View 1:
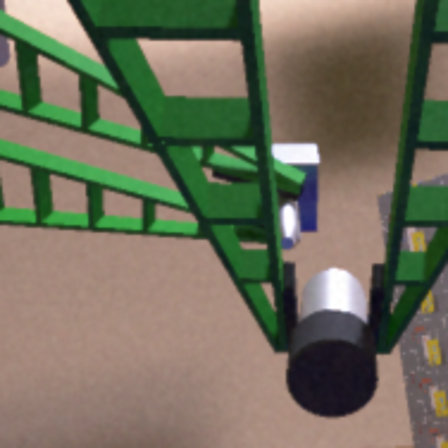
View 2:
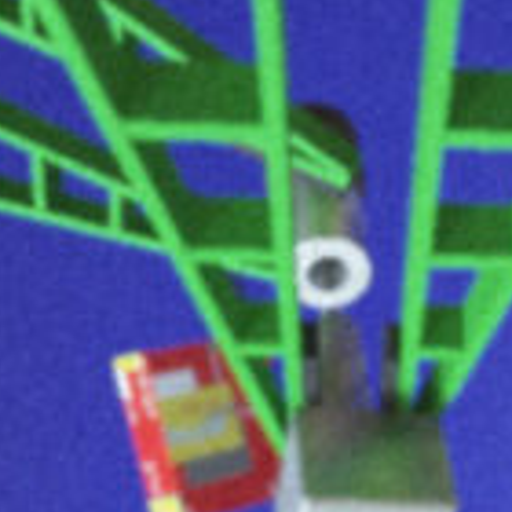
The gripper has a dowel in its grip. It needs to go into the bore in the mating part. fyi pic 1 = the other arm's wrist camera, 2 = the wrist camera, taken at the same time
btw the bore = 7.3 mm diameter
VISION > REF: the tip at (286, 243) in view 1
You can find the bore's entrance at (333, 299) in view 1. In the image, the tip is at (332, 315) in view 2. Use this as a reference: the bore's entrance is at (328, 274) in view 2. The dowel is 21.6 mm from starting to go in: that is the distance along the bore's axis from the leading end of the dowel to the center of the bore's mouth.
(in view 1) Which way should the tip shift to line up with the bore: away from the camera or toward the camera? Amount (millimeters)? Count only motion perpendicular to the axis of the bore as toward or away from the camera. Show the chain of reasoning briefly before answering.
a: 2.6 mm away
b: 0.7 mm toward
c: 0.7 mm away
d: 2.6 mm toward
View 1: tip at (286, 243), bore at (333, 299)
View 2: tip at (332, 315), bore at (328, 274)
Let g be the gap along the axis, d the offset away from view 1's camera, and s the offset to the right in view 1
s ≈ -11.4 mm
In view 1 it looks 12.7 mm out along the axis: 0.44 g - 0.89 d - 0.07 s = 12.7
In view 2 it looks 5.5 mm out along the axis: 0.66 g + 0.15 d + 0.74 s = 5.5
Solving: g = 21.7 mm, d = -2.6 mm
Final answer: a
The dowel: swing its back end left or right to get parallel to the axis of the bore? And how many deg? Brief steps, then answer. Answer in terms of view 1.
Tip at (286, 243)
20 mm back along its center line: (285, 211)
If it were straight, that would be at (291, 212)
The difference has a component of 6.0 px left
At about 3.89 px/mm, that's 6.0 / 3.89 = 1.5 mm
Its back end leans asin(1.5 / 20) = 4° that way, so its tip points right
Final answer: 4° right
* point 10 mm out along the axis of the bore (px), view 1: (333, 279)
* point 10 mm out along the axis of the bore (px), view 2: (334, 319)
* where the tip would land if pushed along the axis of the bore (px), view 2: (318, 213)
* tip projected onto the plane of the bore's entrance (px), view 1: (281, 283)
